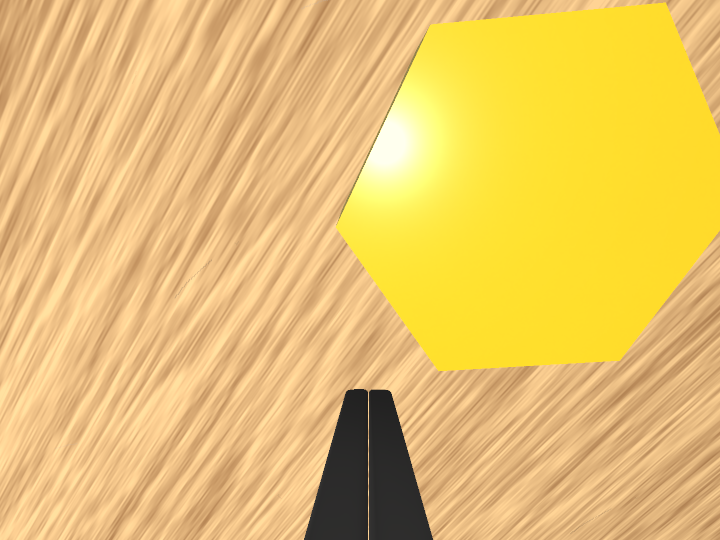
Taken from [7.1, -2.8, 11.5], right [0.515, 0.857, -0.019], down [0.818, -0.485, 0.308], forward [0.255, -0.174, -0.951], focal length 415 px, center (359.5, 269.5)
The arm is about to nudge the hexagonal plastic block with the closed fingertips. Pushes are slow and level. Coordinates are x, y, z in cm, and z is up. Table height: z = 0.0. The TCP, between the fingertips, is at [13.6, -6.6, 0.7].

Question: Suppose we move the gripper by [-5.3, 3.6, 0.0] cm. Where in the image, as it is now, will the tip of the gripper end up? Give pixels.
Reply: [383, 184]

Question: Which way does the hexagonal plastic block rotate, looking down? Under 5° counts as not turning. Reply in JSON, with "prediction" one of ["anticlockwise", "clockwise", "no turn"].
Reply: {"prediction": "clockwise"}
